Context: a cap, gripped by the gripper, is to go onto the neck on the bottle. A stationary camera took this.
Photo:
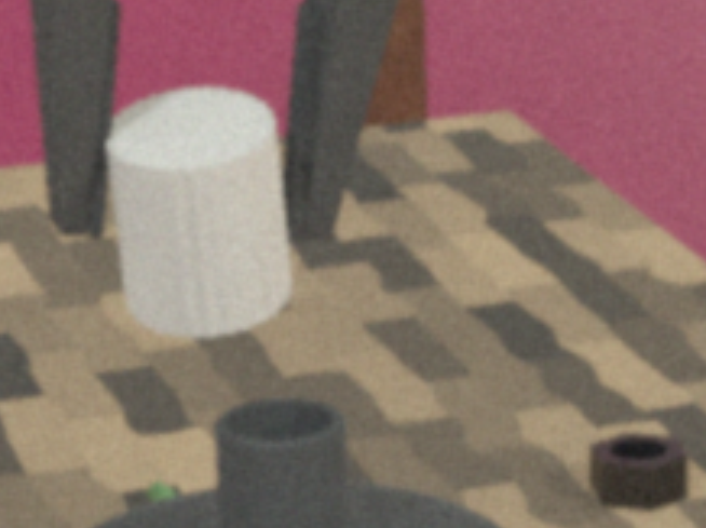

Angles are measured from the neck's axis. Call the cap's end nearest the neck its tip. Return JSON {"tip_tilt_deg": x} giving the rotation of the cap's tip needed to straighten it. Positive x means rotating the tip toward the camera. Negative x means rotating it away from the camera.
{"tip_tilt_deg": 12}
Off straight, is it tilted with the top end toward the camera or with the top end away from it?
Top toward
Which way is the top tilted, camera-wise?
Toward the camera.
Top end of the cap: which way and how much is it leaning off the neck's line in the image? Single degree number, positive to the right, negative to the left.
-3°
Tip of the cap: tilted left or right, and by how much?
Right by 3°
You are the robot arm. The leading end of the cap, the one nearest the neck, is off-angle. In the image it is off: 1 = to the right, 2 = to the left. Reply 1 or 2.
1
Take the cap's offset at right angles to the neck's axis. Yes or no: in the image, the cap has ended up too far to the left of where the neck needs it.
Yes
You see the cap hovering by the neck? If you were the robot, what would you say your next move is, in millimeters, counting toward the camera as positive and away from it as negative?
+11.3 mm
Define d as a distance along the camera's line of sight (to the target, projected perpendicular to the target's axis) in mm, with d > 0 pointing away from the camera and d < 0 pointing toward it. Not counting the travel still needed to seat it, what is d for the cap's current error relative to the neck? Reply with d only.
11.3
